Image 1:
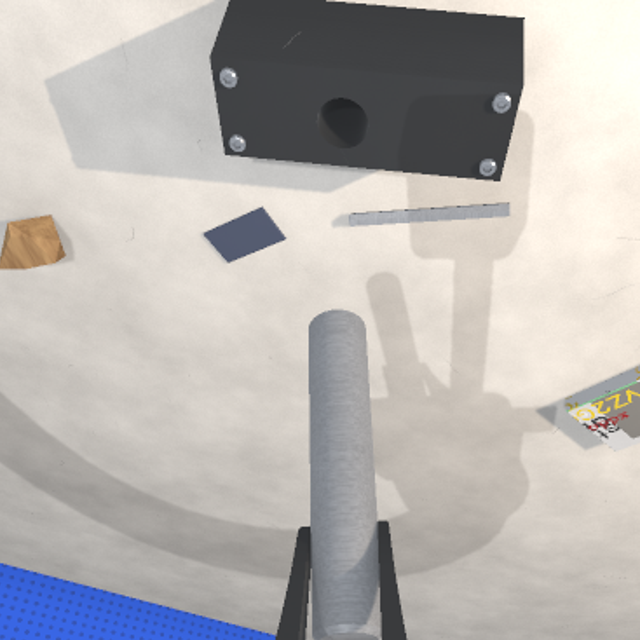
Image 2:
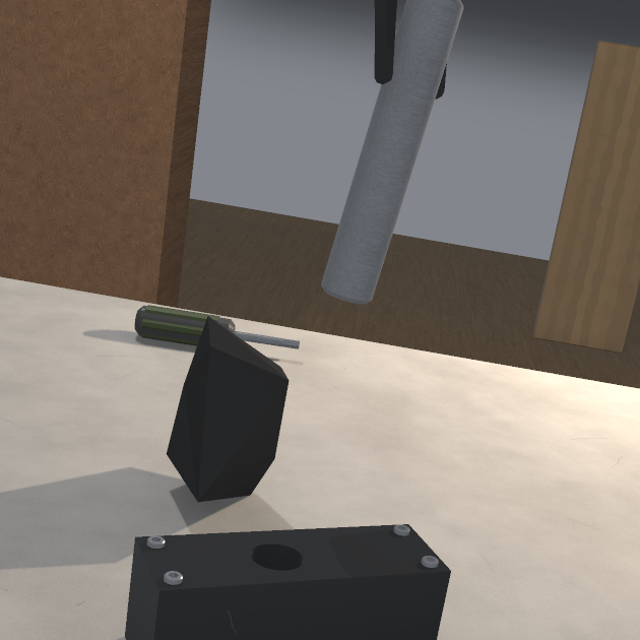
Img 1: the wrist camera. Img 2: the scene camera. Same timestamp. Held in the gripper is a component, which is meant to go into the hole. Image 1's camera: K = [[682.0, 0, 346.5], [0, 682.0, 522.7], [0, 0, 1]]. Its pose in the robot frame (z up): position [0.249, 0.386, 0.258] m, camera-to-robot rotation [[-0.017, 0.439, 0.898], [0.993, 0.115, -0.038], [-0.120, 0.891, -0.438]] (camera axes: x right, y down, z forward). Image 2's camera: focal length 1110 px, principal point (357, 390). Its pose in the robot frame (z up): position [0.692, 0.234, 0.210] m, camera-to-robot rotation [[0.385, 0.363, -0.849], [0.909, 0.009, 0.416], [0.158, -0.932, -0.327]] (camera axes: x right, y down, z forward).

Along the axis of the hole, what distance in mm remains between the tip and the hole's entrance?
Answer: 88.4 mm
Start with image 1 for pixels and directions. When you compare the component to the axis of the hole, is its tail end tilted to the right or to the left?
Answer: right
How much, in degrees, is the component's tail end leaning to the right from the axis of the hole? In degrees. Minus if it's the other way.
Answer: 9
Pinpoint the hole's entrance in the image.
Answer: (342, 124)
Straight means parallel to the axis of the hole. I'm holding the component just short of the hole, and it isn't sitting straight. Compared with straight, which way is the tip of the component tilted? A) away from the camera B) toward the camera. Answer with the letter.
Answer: A
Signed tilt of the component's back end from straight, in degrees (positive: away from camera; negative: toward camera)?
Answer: -2°
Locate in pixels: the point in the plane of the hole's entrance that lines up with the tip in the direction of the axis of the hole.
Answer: (370, 125)
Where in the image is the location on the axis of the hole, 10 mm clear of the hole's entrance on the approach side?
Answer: (338, 143)
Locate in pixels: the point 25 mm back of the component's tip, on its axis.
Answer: (339, 399)
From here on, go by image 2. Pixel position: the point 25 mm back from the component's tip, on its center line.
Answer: (369, 217)
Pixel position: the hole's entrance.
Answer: (277, 556)
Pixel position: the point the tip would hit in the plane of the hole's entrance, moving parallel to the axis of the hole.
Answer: (303, 554)
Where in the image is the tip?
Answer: (345, 296)
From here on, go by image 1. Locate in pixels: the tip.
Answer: (336, 326)
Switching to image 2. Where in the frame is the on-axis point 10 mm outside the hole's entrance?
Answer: (281, 529)
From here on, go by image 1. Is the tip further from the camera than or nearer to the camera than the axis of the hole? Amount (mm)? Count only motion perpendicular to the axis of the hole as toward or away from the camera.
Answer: 1.7 mm nearer
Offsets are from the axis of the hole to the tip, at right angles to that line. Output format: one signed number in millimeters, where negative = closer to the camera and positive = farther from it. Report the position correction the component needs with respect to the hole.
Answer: 1.7
